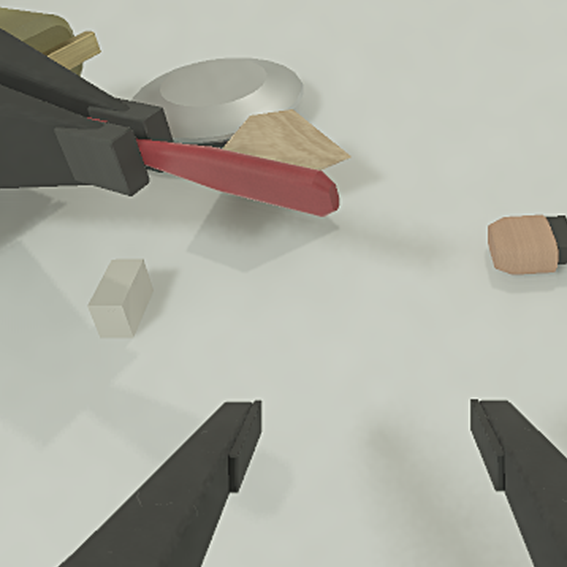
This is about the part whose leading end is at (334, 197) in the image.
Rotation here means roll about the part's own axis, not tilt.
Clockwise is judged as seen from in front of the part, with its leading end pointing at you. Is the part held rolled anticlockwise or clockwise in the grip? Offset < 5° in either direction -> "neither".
anticlockwise
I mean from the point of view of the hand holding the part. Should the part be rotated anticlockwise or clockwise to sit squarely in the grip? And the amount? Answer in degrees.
anticlockwise, 7°
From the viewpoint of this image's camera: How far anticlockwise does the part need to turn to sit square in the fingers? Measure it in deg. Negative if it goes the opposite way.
-7
